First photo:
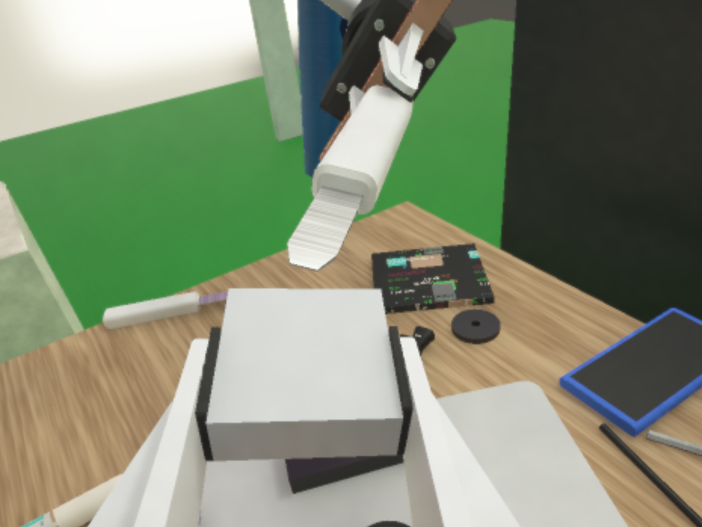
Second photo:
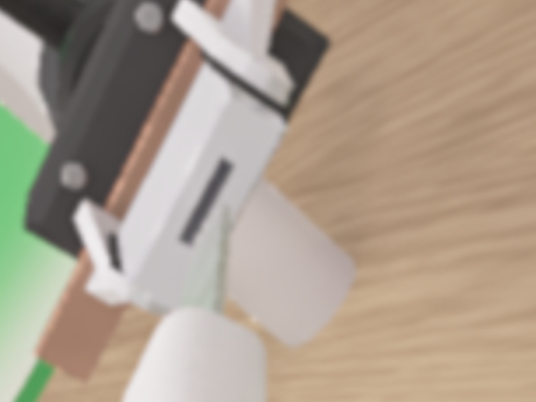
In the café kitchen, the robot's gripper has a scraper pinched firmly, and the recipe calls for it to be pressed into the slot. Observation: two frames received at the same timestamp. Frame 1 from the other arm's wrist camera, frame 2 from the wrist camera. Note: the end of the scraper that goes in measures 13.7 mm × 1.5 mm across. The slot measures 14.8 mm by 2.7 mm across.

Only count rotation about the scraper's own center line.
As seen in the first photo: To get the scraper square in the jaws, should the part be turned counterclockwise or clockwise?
Clockwise
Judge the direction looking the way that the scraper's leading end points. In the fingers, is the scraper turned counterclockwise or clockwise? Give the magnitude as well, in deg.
Clockwise, 24°
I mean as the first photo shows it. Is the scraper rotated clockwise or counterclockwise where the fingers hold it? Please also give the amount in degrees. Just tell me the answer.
Counterclockwise, 24°
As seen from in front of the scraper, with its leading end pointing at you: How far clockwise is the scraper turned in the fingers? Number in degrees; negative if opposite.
-24
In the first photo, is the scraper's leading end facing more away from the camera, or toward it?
Toward
